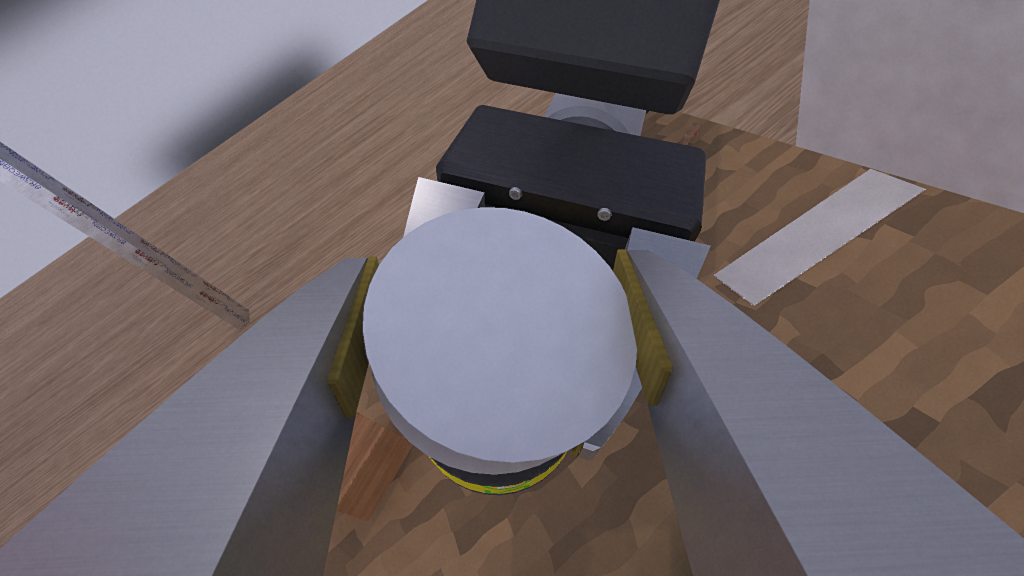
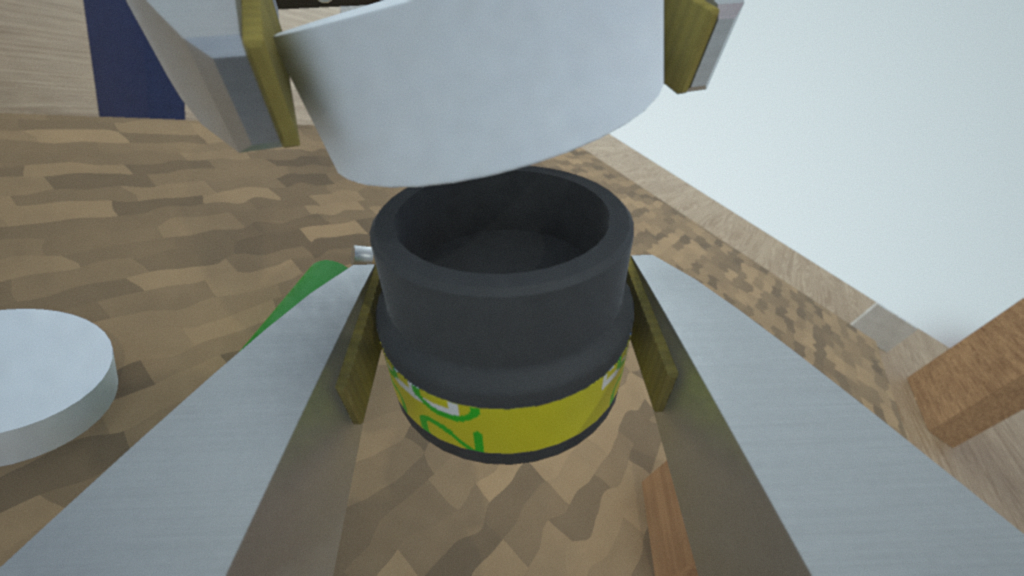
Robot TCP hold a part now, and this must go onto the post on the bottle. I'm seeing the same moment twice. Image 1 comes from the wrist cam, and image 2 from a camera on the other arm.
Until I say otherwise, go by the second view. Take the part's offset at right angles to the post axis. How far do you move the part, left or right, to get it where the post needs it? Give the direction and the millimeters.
0.9 mm right
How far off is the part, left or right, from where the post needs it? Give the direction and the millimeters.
0.9 mm left
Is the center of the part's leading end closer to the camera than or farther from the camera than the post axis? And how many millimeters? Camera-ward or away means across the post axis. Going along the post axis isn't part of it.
Farther, 3.1 mm
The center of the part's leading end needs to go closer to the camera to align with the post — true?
Yes
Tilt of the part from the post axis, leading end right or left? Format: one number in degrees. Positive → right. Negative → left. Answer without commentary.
12
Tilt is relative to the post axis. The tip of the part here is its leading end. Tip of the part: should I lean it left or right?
Left.
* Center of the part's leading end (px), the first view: (493, 348)
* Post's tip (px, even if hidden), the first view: (495, 364)
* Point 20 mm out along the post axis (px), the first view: (492, 327)
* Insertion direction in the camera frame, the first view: [-0.01, 0.55, 0.84]
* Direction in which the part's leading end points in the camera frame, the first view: [-0.20, 0.49, 0.85]
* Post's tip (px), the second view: (501, 211)
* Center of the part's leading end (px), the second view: (492, 111)
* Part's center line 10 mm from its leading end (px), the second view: (475, 40)
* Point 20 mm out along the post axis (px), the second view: (497, 89)
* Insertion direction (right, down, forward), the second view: [0.02, 0.79, 0.62]
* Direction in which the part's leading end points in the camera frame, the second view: [0.22, 0.76, 0.61]
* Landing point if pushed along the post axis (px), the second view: (496, 204)
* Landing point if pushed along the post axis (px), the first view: (494, 376)
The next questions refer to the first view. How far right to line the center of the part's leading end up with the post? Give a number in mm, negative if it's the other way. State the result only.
0.3
